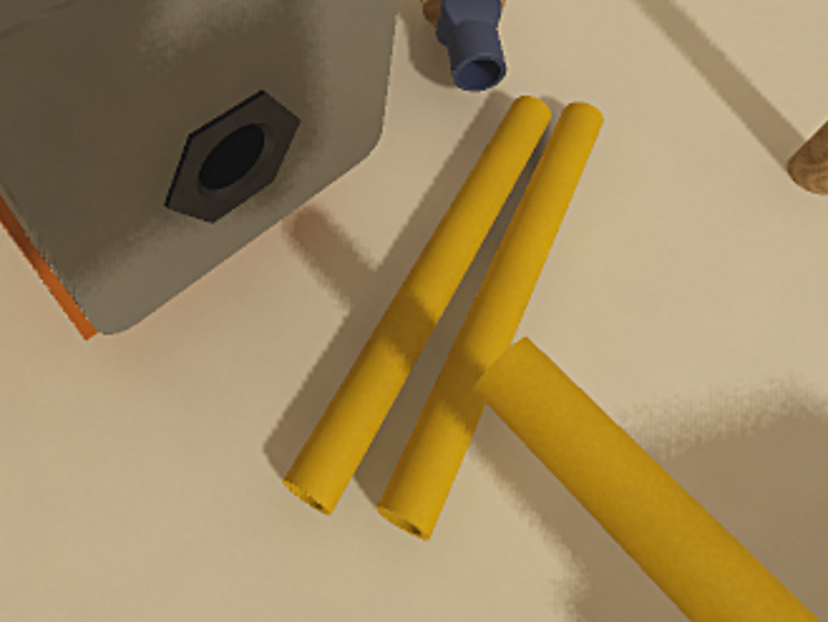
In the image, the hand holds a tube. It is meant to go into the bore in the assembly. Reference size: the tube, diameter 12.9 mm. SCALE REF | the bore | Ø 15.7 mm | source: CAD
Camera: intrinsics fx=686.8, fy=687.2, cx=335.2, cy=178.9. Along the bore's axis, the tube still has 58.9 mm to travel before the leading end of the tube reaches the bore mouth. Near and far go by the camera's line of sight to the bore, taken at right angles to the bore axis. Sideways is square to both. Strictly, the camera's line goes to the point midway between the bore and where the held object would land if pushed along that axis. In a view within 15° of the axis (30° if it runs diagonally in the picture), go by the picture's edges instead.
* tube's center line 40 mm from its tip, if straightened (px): [710, 561]
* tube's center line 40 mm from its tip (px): [706, 572]
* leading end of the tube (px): [500, 363]
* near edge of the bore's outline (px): [220, 147]

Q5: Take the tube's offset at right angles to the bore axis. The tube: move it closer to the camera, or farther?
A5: Closer

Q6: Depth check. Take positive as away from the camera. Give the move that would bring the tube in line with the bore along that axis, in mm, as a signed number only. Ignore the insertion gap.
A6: -11

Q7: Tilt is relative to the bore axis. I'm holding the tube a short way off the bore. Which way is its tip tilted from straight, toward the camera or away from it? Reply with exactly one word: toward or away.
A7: away
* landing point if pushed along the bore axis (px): [281, 156]

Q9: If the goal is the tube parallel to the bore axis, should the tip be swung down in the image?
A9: yes

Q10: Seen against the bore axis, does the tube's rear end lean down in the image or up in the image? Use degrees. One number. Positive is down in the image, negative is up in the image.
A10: 2.3
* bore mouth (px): [237, 162]
